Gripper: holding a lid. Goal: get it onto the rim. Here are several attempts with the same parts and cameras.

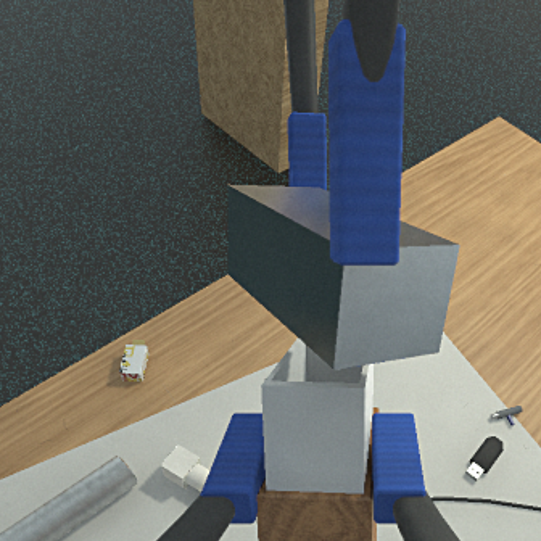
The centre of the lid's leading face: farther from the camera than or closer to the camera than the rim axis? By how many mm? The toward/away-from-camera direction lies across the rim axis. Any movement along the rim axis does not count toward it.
Closer, 7.6 mm
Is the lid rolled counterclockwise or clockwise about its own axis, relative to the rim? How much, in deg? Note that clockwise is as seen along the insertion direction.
Counterclockwise, 35.1°

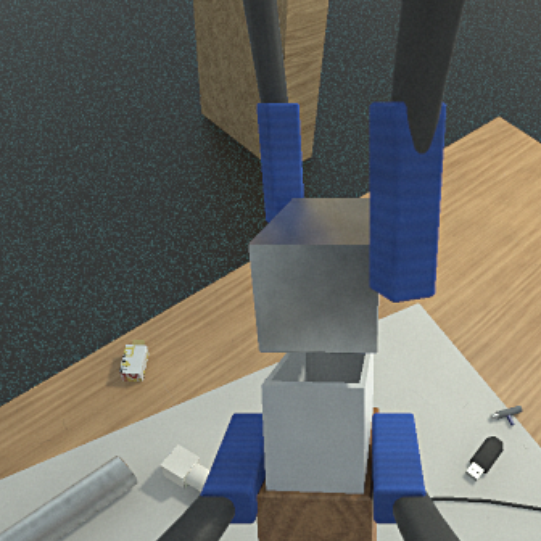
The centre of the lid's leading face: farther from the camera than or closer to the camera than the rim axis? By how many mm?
Farther, 4.2 mm
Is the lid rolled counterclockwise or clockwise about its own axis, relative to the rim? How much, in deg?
Counterclockwise, 1.1°

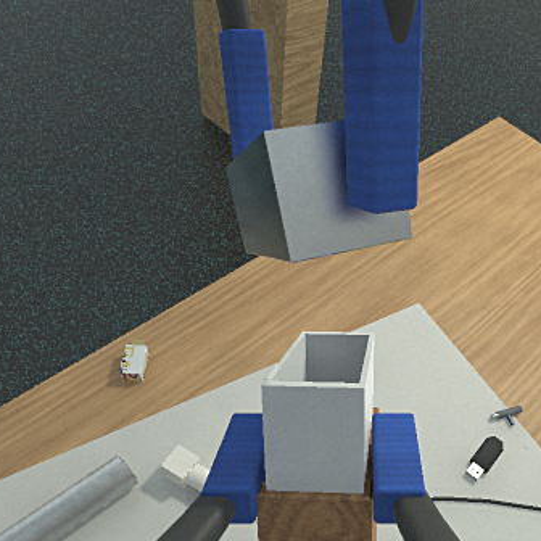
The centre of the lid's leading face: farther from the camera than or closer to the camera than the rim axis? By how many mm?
Closer, 0.5 mm
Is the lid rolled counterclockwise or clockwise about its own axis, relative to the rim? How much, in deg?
Counterclockwise, 23.2°

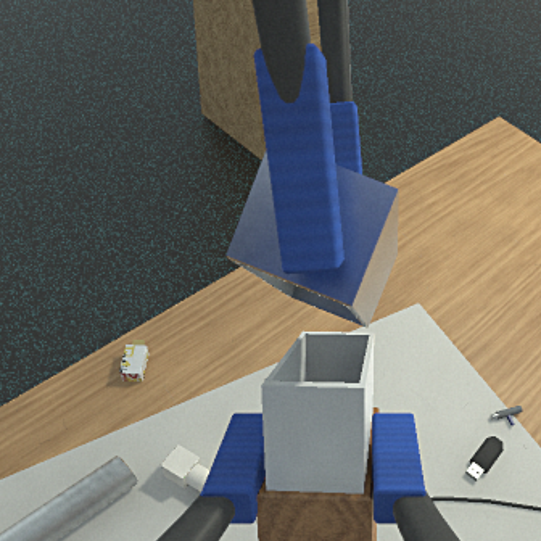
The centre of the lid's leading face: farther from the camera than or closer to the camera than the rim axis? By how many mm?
Closer, 6.5 mm
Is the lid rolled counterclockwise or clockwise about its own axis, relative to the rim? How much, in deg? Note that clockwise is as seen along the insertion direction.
Clockwise, 3.4°

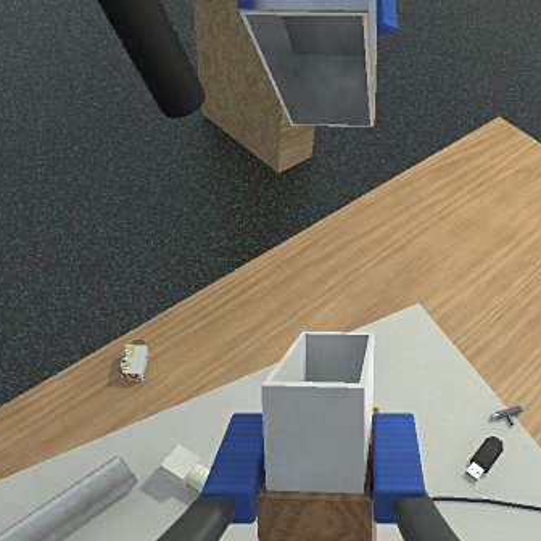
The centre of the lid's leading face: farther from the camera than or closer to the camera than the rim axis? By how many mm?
Farther, 12.1 mm
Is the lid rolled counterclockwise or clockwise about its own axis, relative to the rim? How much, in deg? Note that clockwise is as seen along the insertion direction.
Counterclockwise, 0.6°

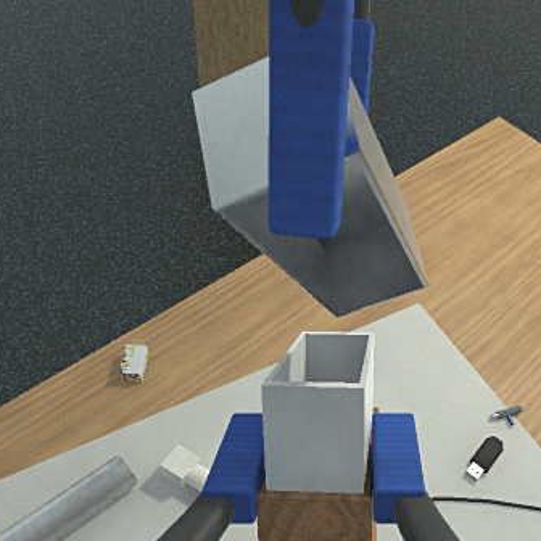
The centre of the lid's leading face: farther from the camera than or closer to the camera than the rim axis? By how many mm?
Closer, 22.3 mm
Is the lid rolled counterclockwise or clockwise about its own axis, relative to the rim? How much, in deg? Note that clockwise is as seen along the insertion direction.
Clockwise, 10.6°

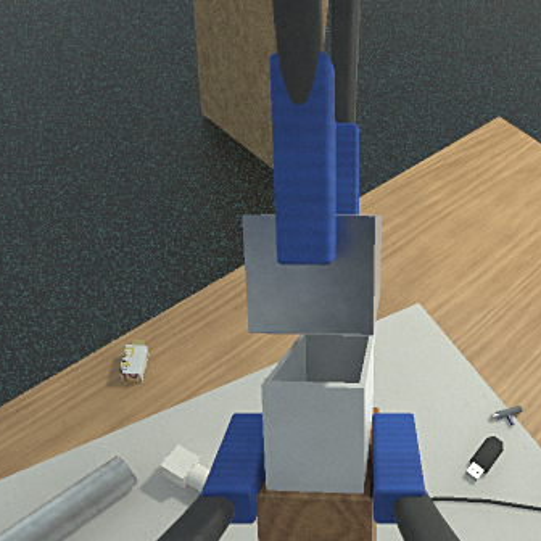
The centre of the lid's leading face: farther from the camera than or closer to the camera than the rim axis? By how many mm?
0.0 mm
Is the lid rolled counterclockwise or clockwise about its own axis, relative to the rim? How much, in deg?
0.0°

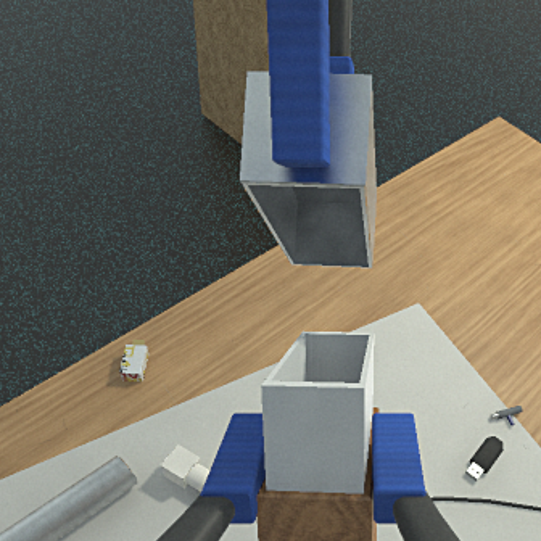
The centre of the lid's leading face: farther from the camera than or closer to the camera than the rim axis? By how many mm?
Farther, 5.8 mm
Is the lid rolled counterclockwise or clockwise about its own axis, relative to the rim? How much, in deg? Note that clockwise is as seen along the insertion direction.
0.0°
